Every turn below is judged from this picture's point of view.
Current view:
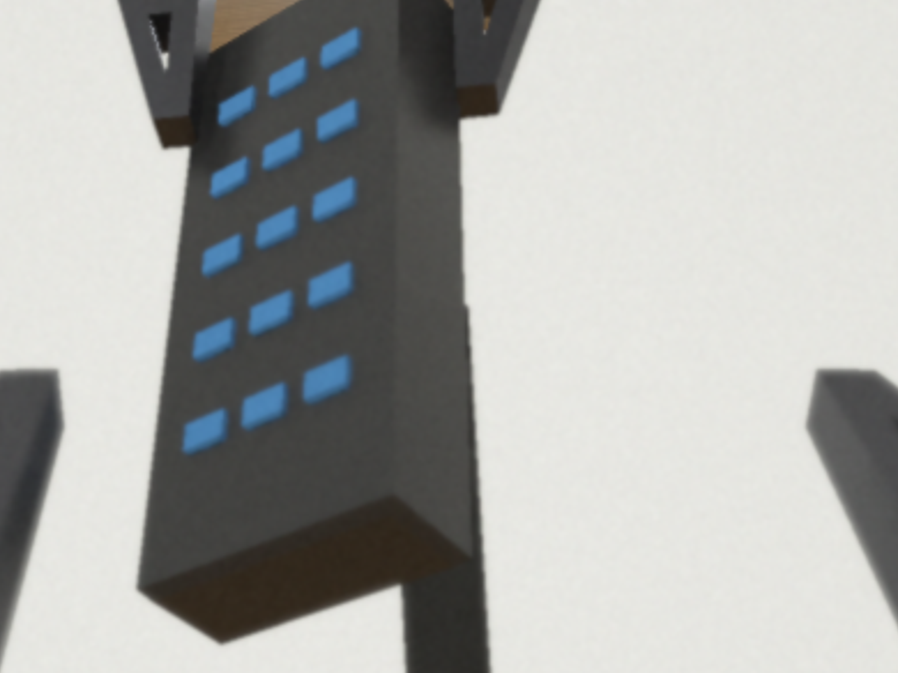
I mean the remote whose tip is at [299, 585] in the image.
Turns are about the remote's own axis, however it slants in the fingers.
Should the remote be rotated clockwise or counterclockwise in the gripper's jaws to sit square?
Clockwise
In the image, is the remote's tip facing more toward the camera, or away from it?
Toward
